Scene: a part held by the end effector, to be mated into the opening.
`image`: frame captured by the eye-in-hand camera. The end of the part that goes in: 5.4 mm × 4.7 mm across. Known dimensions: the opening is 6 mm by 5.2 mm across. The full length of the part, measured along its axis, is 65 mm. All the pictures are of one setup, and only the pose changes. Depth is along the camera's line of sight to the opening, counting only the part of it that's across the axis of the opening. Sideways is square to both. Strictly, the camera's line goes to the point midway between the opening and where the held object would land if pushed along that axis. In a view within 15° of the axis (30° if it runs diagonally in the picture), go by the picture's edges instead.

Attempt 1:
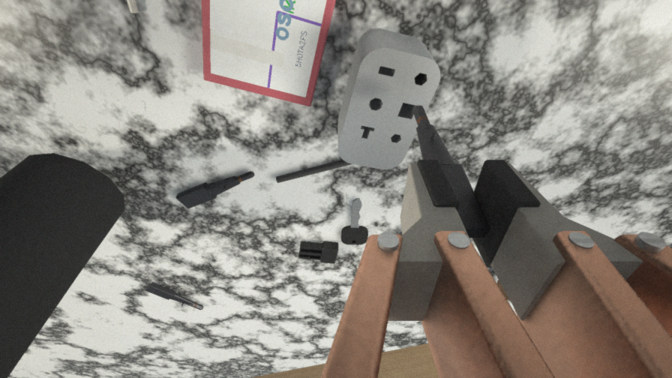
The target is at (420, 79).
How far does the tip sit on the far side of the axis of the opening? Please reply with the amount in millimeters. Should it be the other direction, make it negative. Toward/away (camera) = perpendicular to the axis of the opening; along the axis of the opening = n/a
5.8
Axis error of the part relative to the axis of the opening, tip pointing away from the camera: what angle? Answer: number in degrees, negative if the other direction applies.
-8

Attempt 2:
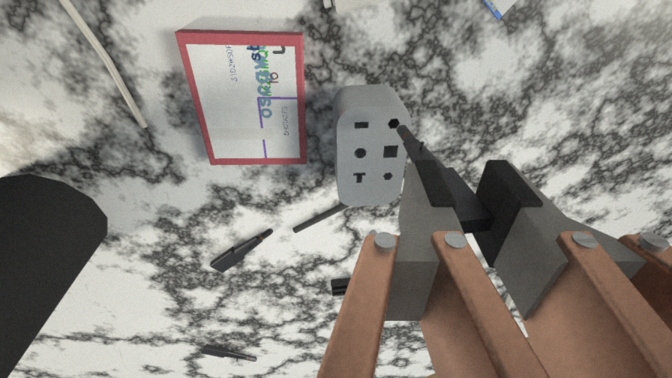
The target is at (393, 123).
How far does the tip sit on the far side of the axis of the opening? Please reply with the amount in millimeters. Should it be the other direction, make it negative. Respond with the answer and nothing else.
-2.5

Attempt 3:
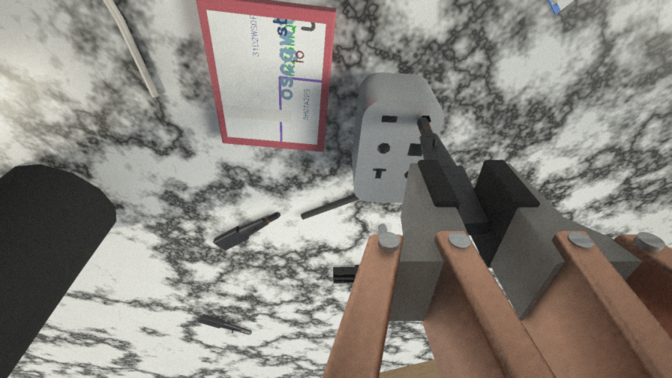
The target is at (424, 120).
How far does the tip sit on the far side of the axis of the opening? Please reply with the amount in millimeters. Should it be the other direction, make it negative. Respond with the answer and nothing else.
-1.0
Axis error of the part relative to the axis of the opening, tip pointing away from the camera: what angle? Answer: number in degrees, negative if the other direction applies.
1

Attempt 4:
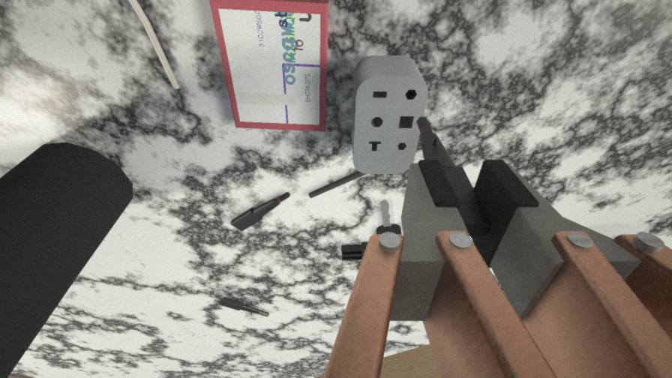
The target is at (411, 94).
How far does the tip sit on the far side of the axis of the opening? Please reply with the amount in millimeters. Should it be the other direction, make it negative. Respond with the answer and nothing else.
0.0
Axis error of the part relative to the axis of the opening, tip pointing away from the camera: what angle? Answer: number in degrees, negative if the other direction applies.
0

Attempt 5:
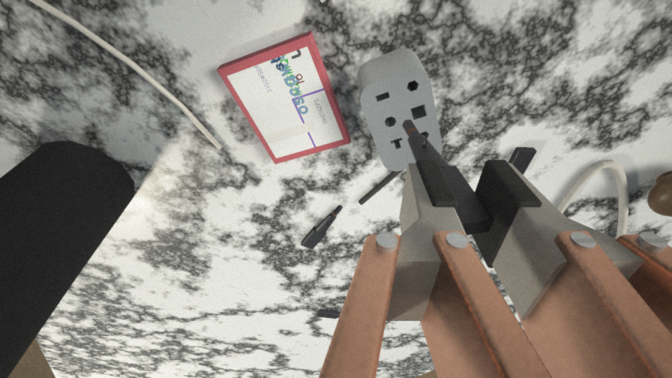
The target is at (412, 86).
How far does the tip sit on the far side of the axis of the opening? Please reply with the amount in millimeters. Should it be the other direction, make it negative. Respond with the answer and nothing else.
0.7

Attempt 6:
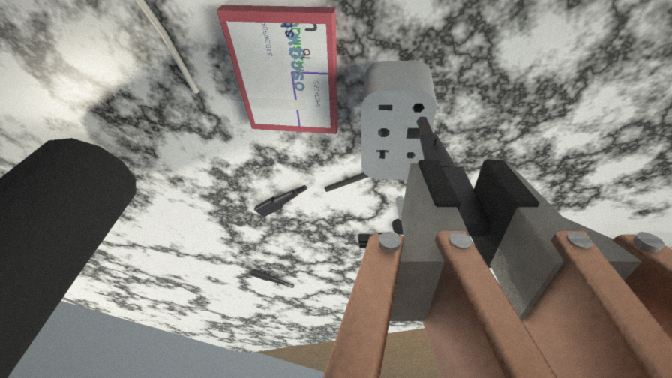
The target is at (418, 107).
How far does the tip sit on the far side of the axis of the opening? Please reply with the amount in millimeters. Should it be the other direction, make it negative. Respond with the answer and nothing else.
-4.2
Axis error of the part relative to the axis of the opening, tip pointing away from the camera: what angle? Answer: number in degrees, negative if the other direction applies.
5

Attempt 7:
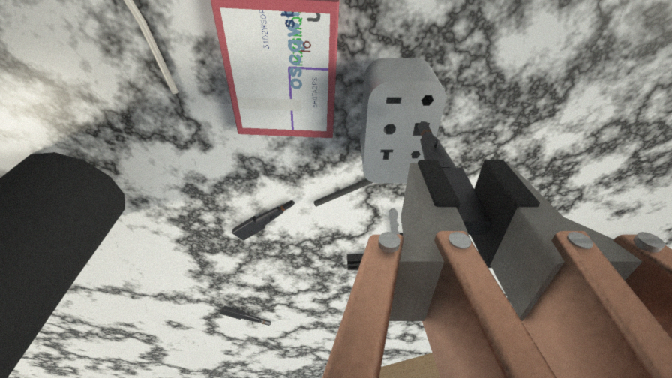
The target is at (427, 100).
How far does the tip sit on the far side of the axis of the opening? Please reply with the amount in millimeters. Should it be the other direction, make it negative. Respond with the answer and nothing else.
2.5
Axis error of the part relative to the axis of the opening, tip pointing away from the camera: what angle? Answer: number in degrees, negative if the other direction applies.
3

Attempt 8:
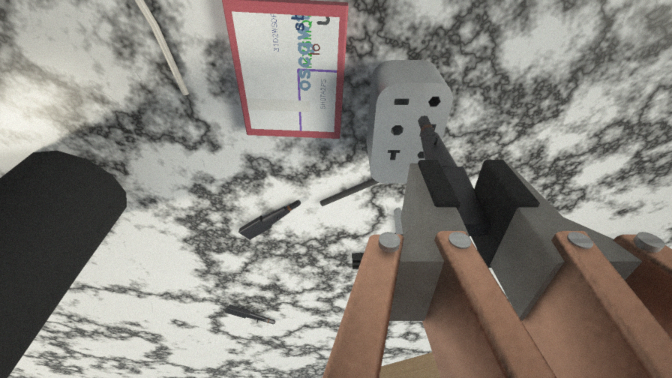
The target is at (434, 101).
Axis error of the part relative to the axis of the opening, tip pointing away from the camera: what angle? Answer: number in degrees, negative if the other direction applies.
0
